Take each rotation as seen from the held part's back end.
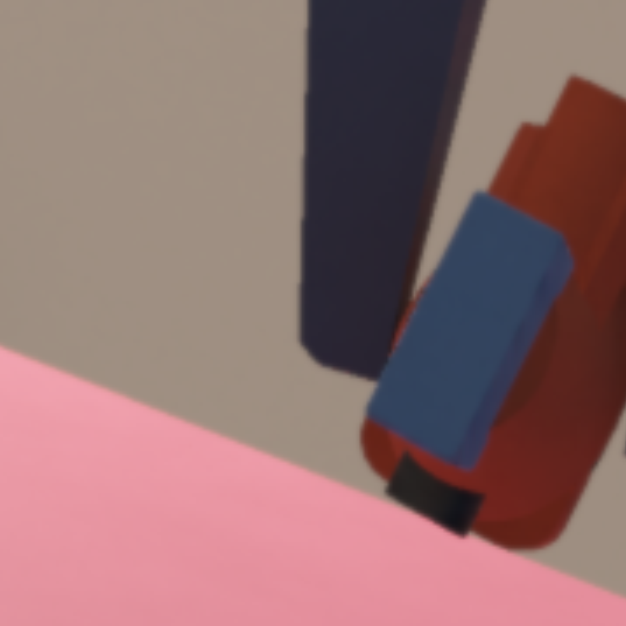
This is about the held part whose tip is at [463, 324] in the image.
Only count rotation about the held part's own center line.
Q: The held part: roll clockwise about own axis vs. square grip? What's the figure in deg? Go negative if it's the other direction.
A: -13
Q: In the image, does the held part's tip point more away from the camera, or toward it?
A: Toward
